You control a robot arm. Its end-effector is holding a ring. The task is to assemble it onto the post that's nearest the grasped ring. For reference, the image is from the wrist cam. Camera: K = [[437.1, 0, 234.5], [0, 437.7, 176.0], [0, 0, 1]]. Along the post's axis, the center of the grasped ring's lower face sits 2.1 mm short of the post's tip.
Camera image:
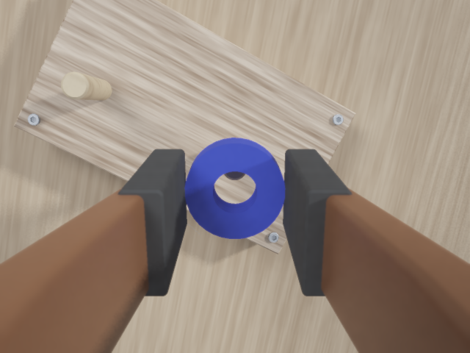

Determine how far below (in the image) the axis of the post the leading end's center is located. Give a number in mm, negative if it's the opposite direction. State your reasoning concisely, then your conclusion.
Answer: Leading end at (234, 183), post at (235, 168)
Gap along the axis ≈ 2.1 mm
Pushed straight on, it lands at (234, 182)
Its miss has a component of 14.4 px down in the image
Scale that way ≈ 3.43 px/mm
Offset = 14.4 / 3.43 = 4.2 mm
Answer: 4.2

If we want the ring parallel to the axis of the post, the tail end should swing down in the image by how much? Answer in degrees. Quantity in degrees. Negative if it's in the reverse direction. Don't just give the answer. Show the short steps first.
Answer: Leading end at (234, 183)
10 mm back along its center line: (234, 194)
If it were straight, that would be at (239, 190)
The difference has a component of 4.1 px down in the image
At about 3.75 px/mm, that's 4.1 / 3.75 = 1.1 mm
Its tail end leans asin(1.1 / 10) = 6° that way, so its leading end points up in the image
Answer: -6

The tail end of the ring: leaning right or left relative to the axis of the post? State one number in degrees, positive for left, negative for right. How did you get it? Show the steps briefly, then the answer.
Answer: Leading end at (234, 183)
10 mm back along its center line: (234, 194)
If it were straight, that would be at (239, 190)
The difference has a component of 4.0 px left
At about 3.79 px/mm, that's 4.0 / 3.79 = 1.1 mm
Its tail end leans asin(1.1 / 10) = 6° that way, so its leading end points right
Answer: 6

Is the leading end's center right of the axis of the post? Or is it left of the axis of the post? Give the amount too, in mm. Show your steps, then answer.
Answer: Leading end at (234, 183), post at (235, 168)
Gap along the axis ≈ 2.1 mm
Pushed straight on, it lands at (234, 182)
Its miss has a component of 0.8 px left
Scale that way ≈ 3.45 px/mm
Offset = 0.8 / 3.45 = 0.2 mm
Answer: 0.2 mm left
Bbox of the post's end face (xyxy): [224, 157, 245, 178]
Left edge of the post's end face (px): (224, 168)
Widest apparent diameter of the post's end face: 21 px
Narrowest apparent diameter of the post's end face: 21 px
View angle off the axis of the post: 10 deg
